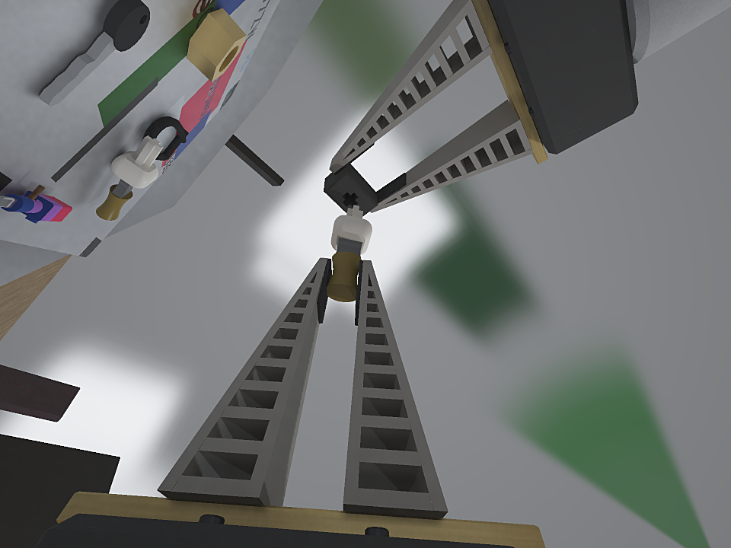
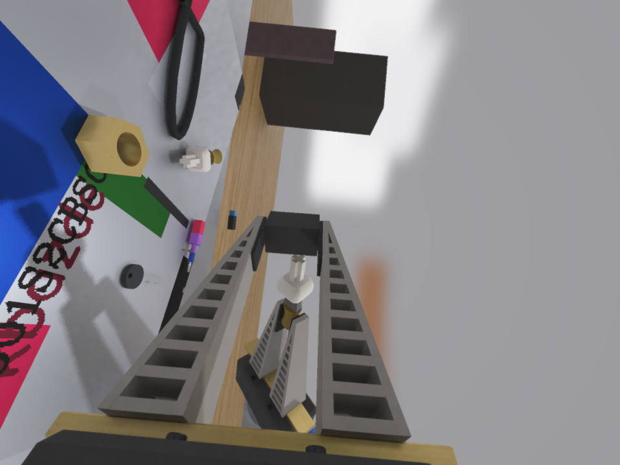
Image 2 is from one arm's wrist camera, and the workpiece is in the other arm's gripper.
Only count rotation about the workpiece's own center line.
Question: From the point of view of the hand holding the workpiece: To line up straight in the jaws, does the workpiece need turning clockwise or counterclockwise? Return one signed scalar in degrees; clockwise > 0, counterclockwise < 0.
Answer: -11

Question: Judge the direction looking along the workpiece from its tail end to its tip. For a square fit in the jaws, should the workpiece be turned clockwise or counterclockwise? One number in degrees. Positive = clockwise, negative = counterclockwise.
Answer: -11

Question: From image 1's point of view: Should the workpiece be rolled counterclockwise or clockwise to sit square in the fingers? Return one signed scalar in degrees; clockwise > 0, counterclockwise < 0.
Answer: -11

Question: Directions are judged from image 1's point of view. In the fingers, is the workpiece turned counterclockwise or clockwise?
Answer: clockwise
